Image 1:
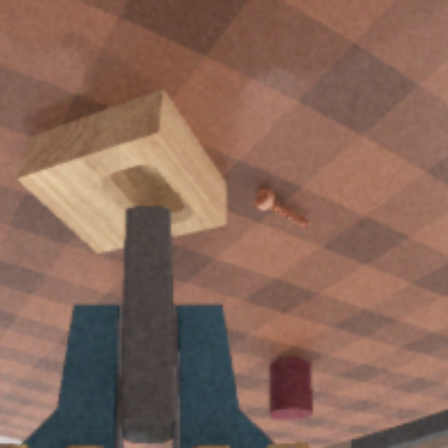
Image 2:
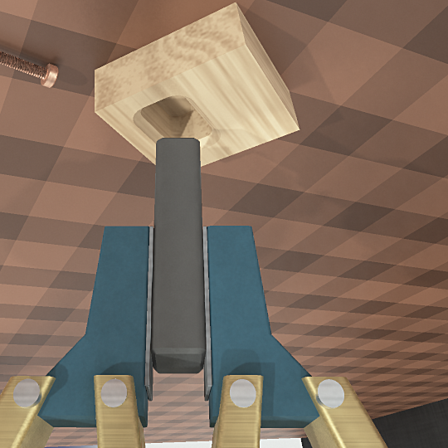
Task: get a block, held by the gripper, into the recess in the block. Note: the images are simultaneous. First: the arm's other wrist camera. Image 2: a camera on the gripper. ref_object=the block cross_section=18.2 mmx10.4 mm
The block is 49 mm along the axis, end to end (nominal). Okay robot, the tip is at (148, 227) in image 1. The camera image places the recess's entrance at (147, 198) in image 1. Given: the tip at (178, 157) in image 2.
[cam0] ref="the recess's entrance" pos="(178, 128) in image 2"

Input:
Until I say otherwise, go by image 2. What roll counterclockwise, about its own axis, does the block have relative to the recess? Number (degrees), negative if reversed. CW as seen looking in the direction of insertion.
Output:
-28.7

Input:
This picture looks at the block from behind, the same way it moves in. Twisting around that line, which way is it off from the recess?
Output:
Clockwise.
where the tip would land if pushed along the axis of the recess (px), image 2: (175, 129)

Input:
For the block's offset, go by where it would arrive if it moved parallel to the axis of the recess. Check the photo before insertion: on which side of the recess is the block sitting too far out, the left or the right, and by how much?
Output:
The left, 0.9 mm
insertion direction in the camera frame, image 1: [0.09, -0.83, 0.55]
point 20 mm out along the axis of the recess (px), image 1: (139, 269)
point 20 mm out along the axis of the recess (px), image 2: (186, 195)

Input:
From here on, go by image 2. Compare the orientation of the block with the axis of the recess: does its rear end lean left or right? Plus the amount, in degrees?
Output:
5.2 degrees left

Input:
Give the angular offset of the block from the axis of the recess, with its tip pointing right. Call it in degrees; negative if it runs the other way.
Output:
5.2
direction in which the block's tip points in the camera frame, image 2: [0.00, -0.82, 0.57]
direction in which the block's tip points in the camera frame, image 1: [0.00, -0.82, 0.57]
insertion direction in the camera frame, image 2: [-0.09, -0.82, 0.57]
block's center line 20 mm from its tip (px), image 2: (178, 230)
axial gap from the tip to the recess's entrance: 8.6 mm
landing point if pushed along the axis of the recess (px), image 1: (151, 198)
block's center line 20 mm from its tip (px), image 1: (148, 302)

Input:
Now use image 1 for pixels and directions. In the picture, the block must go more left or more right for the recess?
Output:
More left

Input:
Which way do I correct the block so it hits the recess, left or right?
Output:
left
